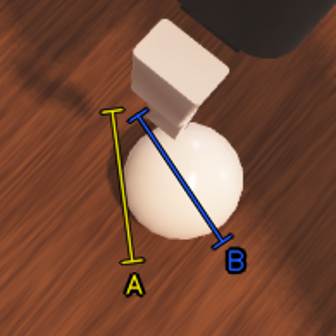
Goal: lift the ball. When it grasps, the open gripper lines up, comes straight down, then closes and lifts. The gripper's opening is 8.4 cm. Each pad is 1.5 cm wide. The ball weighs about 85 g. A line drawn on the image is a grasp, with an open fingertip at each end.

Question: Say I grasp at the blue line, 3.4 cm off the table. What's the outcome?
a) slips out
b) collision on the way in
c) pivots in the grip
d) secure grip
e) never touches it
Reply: d
